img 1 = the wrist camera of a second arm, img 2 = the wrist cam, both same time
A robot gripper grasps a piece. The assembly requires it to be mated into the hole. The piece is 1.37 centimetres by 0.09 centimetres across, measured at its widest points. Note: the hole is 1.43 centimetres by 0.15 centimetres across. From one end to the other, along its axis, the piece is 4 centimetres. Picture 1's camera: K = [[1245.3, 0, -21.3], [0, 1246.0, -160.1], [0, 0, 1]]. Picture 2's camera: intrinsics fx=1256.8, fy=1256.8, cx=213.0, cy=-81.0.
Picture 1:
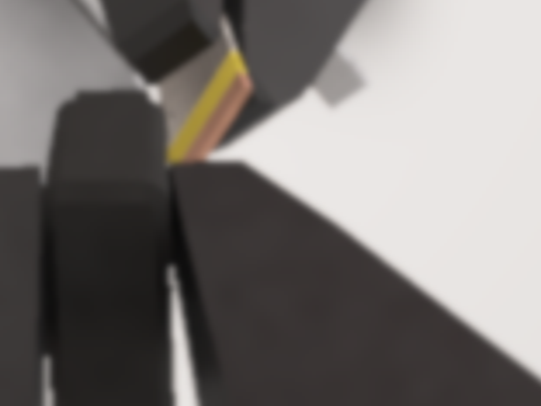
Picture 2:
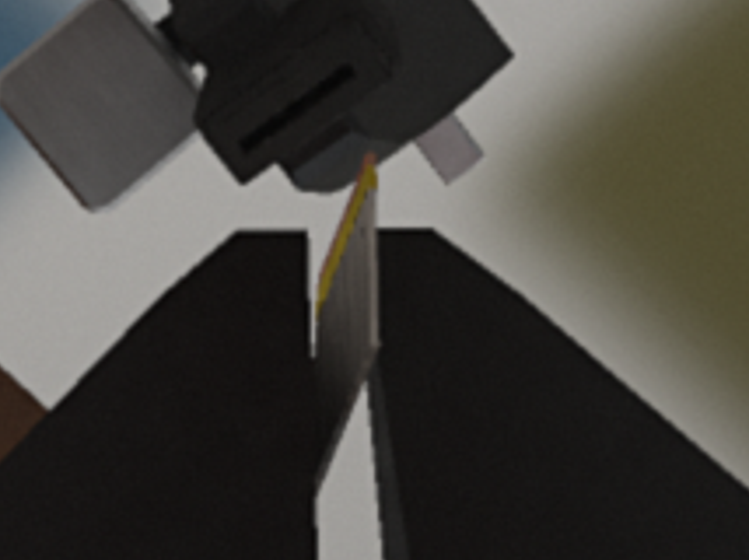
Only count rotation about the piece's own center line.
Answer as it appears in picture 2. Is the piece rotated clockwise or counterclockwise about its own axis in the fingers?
clockwise
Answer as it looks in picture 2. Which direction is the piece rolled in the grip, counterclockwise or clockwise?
clockwise
